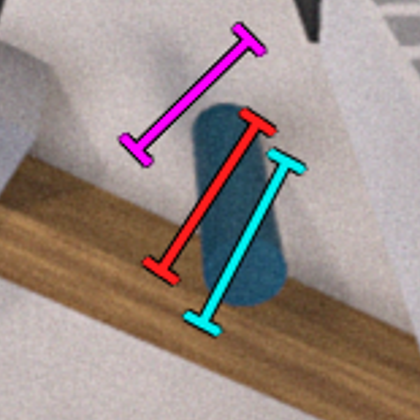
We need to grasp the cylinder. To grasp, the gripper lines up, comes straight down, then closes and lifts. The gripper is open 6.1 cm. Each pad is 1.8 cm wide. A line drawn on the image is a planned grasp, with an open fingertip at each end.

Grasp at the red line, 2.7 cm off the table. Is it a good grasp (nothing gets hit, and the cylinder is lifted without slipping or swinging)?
Yes
